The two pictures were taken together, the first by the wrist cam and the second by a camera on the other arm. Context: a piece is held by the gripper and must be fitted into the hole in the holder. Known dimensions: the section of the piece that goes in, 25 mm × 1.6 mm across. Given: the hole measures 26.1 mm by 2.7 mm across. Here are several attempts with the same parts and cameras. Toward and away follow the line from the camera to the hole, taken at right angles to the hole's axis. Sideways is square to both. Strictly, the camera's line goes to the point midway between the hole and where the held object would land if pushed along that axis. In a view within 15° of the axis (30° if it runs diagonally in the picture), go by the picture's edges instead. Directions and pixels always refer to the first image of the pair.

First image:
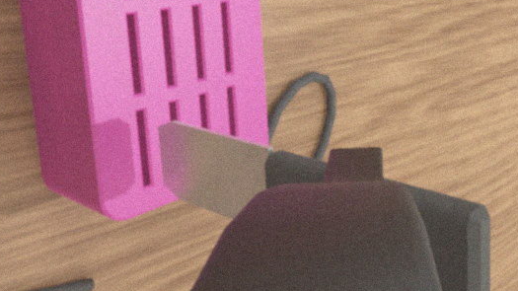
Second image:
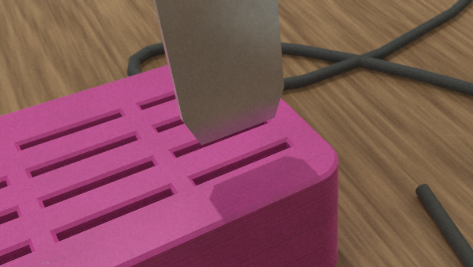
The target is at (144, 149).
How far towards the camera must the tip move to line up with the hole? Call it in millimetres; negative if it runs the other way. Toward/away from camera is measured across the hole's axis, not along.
0.0
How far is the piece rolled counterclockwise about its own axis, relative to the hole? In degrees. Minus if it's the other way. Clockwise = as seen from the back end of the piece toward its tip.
0
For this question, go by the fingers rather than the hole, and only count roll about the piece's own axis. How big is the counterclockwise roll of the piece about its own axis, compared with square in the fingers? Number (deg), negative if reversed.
0
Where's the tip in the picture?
(161, 154)

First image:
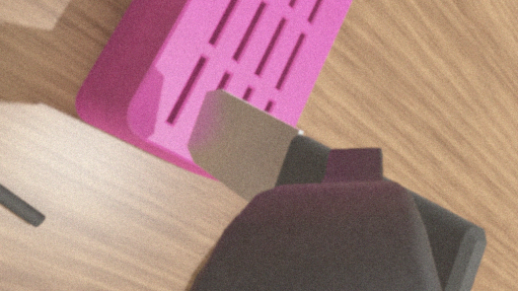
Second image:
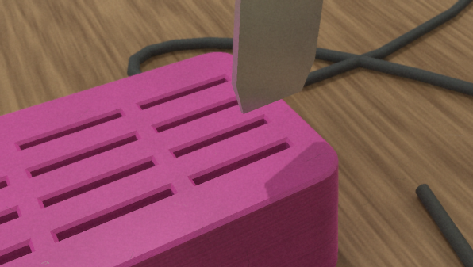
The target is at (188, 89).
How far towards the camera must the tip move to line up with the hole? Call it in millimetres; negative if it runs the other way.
-2.8
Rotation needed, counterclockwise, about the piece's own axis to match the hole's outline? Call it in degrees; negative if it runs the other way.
-15
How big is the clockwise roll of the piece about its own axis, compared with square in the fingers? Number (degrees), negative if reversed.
24
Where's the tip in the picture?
(197, 118)

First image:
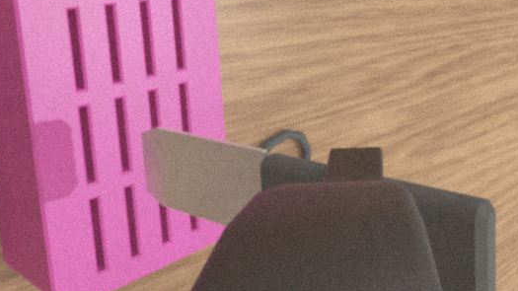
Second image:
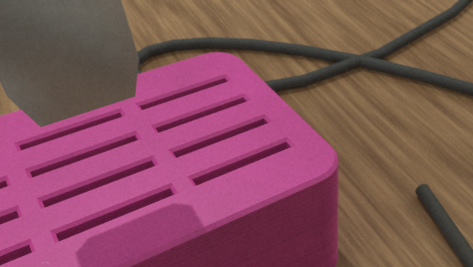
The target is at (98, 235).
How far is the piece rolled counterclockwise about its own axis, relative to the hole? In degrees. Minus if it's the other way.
0
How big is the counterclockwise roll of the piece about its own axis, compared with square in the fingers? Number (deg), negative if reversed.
0
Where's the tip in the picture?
(144, 162)

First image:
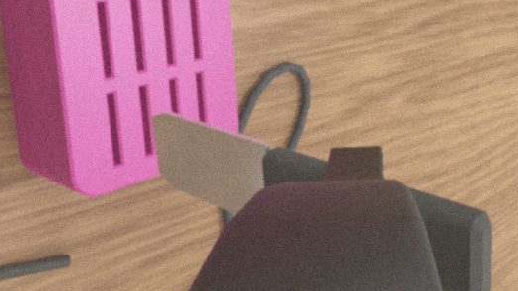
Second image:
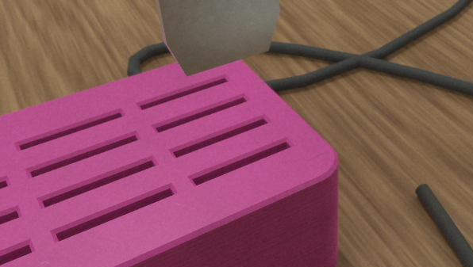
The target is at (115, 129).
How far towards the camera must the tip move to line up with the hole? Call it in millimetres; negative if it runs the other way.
-3.5
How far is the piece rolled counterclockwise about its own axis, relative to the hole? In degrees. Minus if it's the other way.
4
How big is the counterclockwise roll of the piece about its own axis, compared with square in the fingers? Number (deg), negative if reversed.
4
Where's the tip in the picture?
(155, 144)
